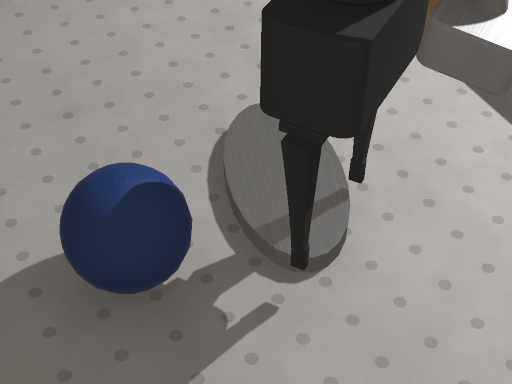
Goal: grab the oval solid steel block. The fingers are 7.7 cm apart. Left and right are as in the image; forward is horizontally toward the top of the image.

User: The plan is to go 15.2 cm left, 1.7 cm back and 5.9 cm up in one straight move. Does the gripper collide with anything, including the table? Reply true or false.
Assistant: true
